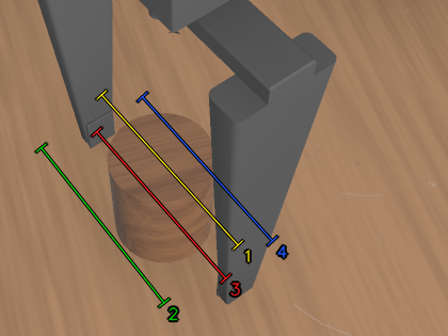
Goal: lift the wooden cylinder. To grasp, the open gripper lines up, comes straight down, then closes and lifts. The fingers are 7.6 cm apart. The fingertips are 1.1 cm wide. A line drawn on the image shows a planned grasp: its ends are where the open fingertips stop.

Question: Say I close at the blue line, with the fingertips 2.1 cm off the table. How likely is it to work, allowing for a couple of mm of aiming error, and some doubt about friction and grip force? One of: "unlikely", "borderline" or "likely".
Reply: unlikely
